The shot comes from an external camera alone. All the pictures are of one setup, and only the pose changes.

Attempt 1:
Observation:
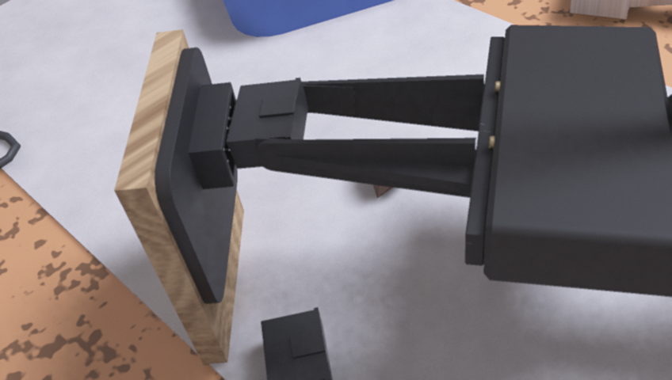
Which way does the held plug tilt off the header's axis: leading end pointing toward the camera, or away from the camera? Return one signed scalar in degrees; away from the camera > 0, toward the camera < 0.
5

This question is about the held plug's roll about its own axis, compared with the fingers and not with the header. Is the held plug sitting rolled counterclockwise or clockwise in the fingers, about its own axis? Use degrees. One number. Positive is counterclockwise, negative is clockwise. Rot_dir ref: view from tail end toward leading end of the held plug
6

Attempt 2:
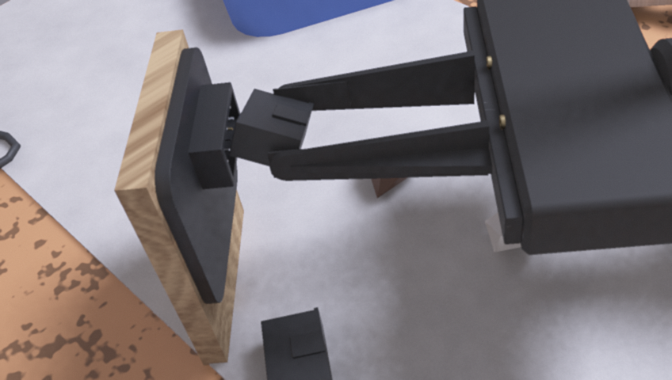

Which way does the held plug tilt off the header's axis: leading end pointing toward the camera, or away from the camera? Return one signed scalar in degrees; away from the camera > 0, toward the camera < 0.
-5

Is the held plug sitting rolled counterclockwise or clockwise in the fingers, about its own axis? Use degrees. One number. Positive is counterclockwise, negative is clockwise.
-16

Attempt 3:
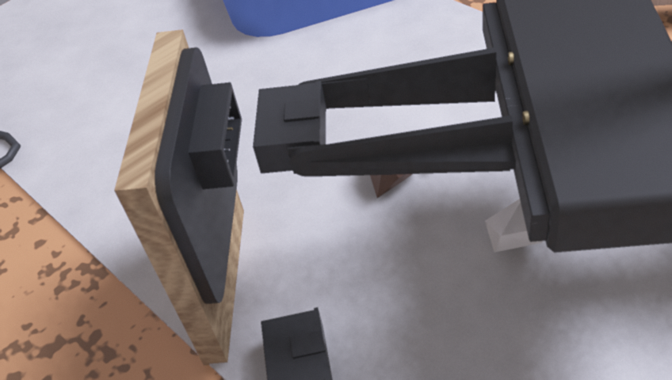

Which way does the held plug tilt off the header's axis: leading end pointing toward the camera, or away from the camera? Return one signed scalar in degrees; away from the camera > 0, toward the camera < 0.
0

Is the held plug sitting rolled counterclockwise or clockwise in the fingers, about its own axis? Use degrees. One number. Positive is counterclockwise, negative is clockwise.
0

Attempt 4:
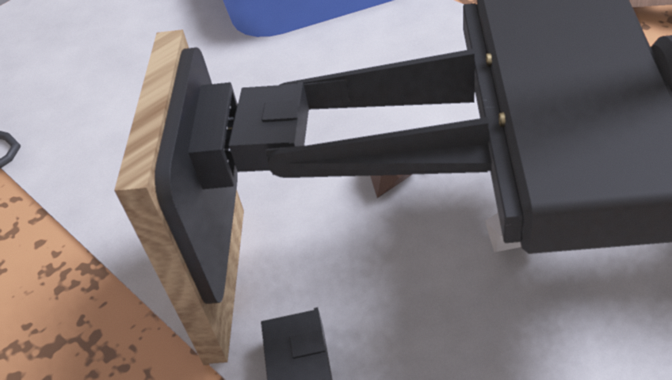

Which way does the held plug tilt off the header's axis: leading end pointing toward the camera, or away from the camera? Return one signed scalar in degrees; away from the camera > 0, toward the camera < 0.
3

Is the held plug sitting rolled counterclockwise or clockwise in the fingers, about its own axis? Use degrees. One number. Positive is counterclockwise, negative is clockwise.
0
